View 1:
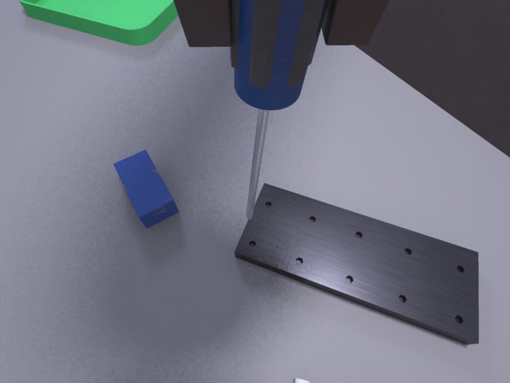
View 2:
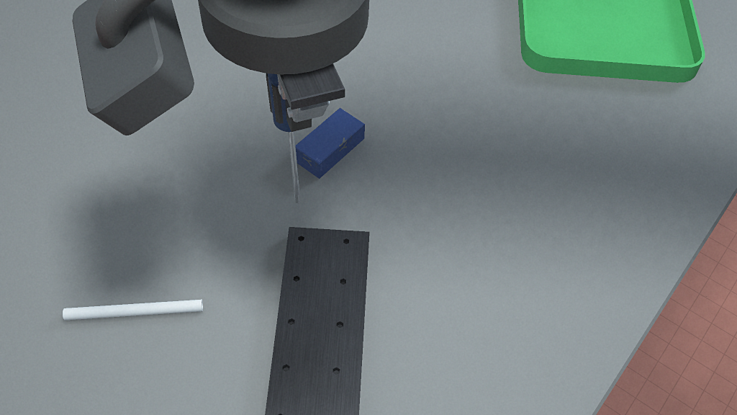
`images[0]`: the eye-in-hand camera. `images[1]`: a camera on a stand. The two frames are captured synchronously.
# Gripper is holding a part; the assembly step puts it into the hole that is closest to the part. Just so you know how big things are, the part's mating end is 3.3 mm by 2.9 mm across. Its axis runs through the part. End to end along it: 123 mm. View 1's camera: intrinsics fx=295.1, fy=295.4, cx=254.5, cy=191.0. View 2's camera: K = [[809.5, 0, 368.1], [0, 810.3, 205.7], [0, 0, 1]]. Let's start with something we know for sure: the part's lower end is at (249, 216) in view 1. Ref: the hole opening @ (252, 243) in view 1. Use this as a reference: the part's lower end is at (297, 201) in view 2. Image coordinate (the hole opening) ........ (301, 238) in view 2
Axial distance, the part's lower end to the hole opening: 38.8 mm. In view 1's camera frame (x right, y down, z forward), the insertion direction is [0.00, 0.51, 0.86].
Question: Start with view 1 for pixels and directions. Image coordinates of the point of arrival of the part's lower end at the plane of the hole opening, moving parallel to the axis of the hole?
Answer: (249, 244)
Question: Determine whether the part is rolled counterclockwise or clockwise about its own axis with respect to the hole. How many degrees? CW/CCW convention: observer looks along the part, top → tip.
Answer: Hard to tell from this view: somewhere between 6° clockwise and 40° counterclockwise. A closer look or another angle would help.
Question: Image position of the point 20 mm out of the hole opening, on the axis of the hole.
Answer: (252, 230)
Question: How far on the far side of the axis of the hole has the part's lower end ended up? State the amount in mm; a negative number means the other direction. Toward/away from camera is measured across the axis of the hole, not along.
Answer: 0
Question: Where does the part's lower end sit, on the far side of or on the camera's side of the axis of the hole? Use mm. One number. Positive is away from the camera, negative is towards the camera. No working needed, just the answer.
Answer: 0
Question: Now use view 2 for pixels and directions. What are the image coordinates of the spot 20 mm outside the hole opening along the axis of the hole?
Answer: (300, 220)
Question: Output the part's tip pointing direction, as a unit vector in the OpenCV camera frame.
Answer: [-0.03, 0.52, 0.86]
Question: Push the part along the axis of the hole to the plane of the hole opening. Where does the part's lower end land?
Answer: (299, 236)
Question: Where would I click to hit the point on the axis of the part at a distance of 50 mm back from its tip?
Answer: (293, 154)
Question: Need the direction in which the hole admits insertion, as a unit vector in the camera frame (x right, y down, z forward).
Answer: [-0.04, 0.58, 0.81]
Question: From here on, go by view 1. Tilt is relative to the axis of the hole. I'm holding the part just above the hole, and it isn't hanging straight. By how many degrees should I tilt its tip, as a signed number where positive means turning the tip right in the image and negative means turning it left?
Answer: 4°
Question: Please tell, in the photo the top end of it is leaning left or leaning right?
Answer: right
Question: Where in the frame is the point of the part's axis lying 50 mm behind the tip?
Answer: (257, 159)
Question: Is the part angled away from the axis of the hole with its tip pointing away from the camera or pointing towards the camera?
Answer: Away
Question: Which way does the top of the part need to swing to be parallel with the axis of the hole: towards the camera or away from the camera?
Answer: Away
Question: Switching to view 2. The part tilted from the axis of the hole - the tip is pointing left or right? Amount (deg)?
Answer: Right, 1°
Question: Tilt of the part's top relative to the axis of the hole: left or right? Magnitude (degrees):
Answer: Left, 1°
